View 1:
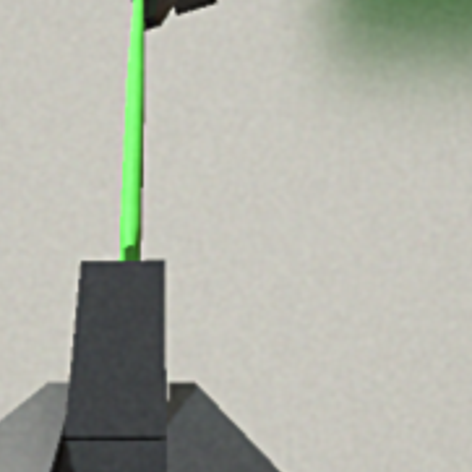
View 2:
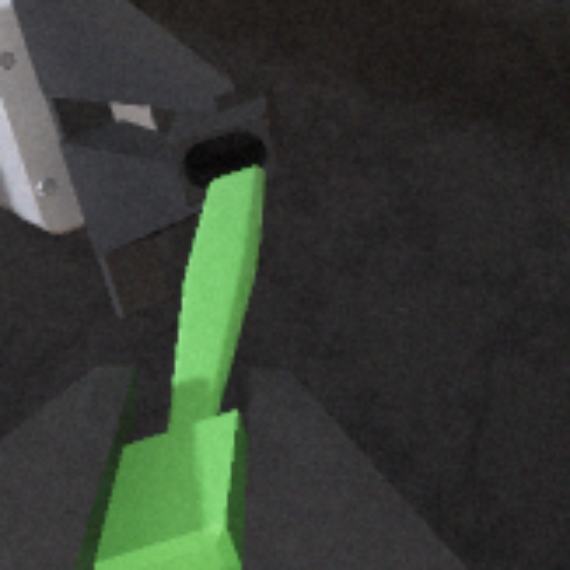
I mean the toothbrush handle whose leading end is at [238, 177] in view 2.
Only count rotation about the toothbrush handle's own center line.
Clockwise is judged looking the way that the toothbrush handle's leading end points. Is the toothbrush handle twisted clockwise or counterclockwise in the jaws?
counterclockwise
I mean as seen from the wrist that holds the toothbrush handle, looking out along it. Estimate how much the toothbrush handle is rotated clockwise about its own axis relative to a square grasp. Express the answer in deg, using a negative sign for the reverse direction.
-21
